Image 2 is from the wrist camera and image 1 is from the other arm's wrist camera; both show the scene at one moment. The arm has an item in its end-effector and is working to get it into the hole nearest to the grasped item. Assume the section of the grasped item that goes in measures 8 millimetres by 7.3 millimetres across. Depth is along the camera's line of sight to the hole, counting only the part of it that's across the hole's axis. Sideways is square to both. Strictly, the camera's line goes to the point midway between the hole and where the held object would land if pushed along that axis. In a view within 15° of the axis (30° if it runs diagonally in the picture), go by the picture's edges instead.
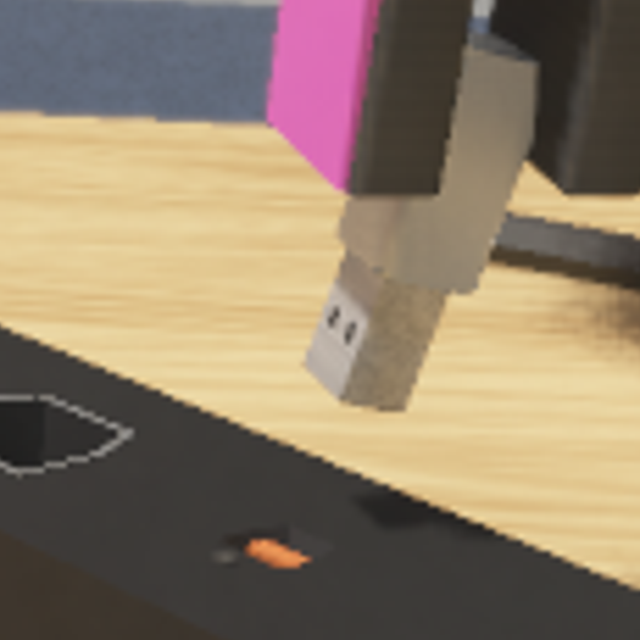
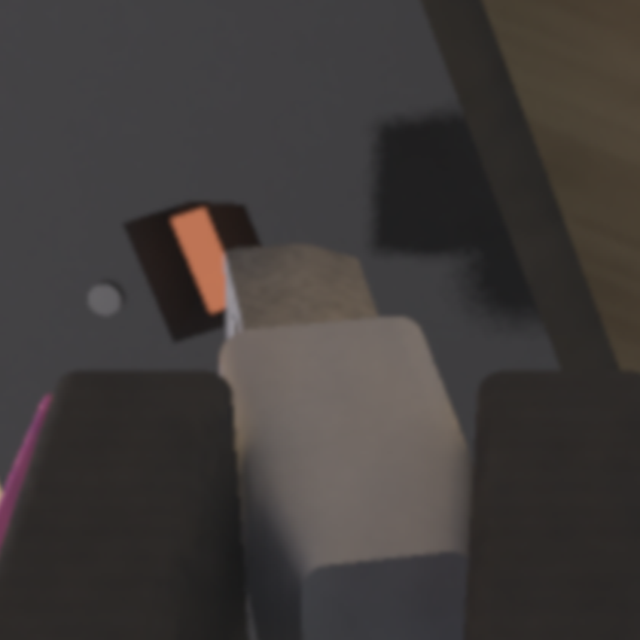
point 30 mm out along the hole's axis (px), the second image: (92, 478)
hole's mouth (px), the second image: (205, 265)
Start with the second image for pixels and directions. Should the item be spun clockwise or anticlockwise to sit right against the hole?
anticlockwise
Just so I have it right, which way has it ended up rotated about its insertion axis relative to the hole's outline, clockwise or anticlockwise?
Clockwise
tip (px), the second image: (292, 308)
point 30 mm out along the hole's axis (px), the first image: (300, 208)
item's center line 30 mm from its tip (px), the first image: (475, 73)
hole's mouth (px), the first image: (281, 544)
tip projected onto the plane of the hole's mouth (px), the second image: (323, 232)
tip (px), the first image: (355, 392)
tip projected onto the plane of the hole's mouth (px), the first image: (347, 527)
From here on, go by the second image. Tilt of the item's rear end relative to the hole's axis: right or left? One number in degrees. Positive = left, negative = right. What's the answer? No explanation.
-17
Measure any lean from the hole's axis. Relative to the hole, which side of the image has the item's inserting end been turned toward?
Left
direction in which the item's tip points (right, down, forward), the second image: [-0.22, -0.39, 0.89]
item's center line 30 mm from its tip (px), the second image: (378, 600)
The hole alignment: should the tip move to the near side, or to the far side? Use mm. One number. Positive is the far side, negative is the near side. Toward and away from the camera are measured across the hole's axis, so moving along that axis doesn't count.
5.2
